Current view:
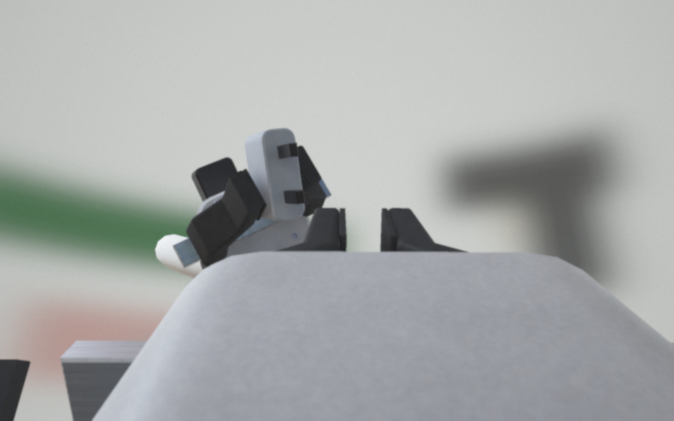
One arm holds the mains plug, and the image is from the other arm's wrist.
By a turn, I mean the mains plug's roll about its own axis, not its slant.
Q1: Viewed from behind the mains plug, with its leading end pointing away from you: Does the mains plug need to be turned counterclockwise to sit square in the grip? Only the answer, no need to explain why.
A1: No
